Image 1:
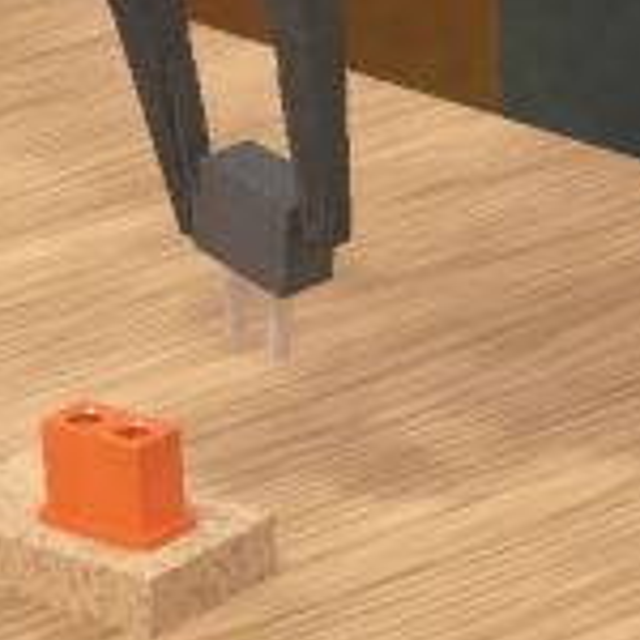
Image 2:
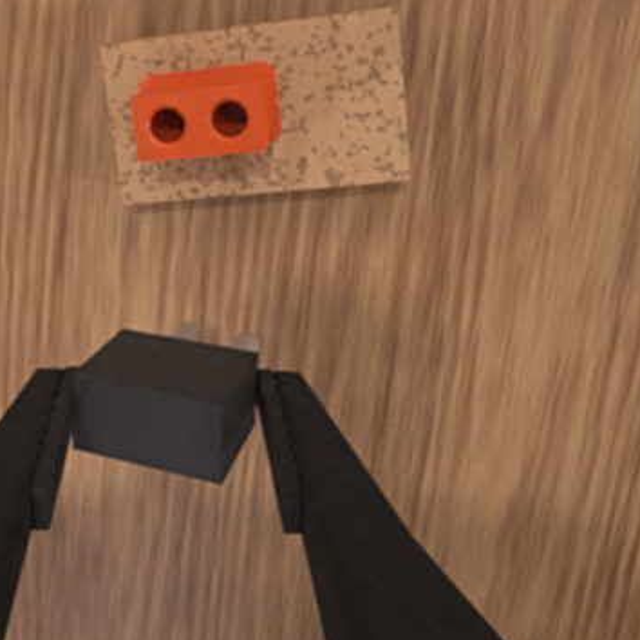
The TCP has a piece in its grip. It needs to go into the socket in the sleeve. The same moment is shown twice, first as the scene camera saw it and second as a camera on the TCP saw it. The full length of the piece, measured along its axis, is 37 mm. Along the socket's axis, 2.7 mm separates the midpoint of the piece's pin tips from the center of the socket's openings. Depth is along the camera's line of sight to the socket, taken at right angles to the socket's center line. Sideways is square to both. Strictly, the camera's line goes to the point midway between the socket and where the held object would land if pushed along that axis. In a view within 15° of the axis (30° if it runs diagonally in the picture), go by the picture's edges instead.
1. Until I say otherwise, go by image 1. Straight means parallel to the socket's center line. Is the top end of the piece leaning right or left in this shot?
Right.
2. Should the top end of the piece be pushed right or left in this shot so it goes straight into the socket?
Left.
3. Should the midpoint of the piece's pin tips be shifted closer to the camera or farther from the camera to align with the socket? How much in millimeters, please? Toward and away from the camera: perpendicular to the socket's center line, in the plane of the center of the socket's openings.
30.6 mm closer
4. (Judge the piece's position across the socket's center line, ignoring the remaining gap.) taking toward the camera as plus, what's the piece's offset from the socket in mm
-30.6 mm
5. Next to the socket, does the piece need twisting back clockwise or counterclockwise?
counterclockwise
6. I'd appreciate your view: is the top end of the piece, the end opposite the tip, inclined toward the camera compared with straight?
Yes
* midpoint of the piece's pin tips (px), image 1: (257, 341)
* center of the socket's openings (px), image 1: (109, 423)
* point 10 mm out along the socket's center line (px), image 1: (106, 373)
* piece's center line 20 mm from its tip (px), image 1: (263, 250)
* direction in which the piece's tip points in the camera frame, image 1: [-0.03, 0.80, 0.60]
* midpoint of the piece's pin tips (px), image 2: (217, 337)
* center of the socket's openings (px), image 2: (197, 123)
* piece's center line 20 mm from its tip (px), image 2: (182, 381)
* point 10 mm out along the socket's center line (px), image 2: (189, 132)
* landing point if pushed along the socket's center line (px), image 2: (218, 331)
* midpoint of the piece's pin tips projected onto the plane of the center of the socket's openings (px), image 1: (258, 354)
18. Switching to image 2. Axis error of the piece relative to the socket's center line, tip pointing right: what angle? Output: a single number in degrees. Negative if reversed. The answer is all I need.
11
